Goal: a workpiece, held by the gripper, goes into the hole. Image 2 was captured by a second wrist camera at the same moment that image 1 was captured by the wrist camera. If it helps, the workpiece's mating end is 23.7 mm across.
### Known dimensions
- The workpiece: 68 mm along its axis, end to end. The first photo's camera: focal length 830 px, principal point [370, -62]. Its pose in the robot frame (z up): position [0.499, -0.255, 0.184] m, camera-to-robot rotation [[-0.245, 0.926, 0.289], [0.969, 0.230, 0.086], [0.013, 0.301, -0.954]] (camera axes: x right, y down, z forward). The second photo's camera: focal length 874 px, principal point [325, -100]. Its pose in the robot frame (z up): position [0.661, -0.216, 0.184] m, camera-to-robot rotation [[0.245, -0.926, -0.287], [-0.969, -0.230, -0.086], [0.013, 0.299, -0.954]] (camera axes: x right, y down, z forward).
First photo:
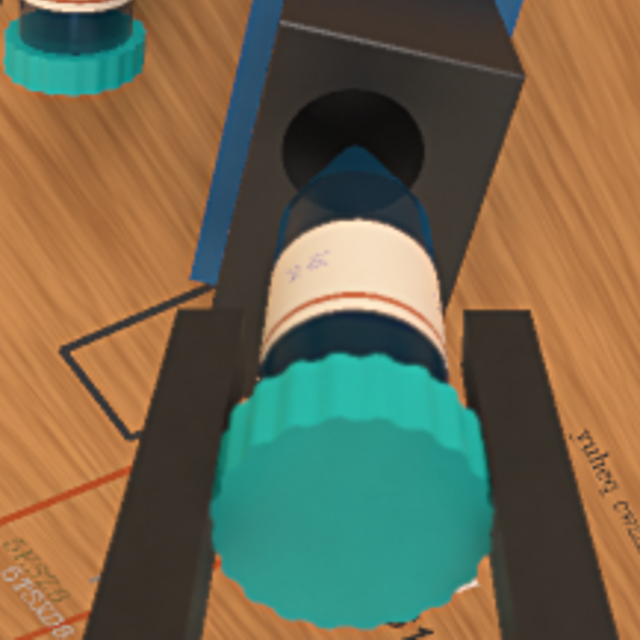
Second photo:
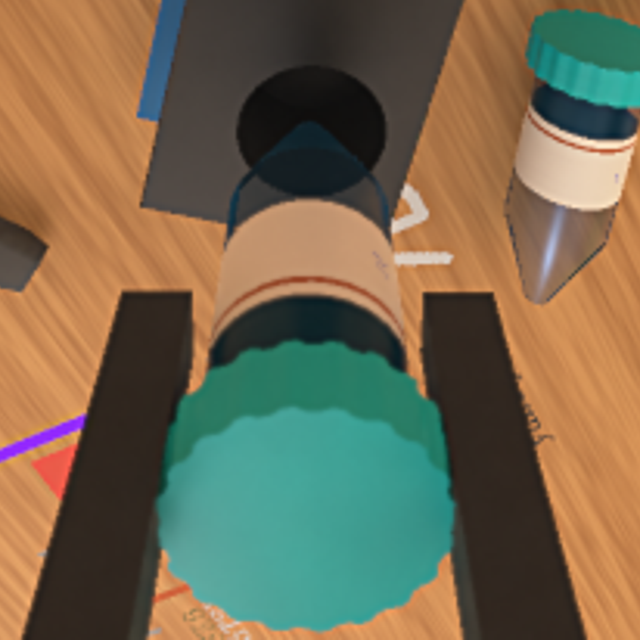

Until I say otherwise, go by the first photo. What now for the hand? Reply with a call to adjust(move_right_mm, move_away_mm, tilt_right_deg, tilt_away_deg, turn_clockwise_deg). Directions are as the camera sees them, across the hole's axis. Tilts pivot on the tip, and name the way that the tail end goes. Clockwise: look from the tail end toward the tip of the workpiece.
adjust(-0.4, -0.4, 0, 0, 0)
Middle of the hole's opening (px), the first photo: [353, 153]
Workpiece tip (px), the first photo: [355, 160]
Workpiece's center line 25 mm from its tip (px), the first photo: [354, 252]
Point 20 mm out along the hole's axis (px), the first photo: [352, 222]
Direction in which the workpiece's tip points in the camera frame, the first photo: [-0.01, -0.30, 0.95]
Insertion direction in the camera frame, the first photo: [-0.01, -0.30, 0.95]
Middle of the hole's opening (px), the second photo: [311, 133]
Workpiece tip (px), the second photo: [309, 136]
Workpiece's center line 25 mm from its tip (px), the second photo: [308, 233]
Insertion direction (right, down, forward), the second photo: [-0.01, -0.30, 0.95]
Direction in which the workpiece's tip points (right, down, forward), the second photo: [-0.01, -0.30, 0.95]
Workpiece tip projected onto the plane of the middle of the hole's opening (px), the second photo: [309, 131]
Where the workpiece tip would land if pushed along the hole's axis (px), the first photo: [355, 155]
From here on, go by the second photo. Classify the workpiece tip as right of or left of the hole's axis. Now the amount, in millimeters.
0 mm
